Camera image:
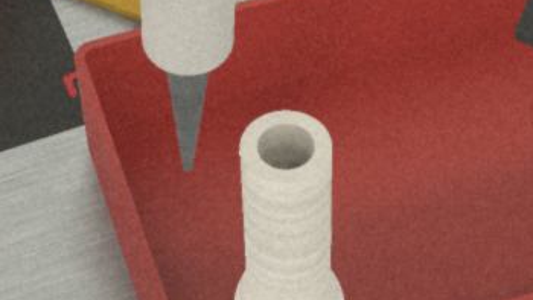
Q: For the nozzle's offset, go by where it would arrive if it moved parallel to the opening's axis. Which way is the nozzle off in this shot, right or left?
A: It's off to the left.

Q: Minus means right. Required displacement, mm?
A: -13 mm

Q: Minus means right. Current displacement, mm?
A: 13 mm

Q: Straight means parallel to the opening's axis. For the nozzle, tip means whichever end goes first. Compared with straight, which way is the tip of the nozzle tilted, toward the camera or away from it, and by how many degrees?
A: Away from the camera, 6°

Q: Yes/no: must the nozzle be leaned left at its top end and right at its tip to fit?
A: yes

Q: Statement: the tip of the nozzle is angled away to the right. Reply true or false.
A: false

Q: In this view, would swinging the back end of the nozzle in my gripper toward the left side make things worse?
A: No

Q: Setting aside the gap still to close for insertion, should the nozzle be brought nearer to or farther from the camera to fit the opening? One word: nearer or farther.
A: farther
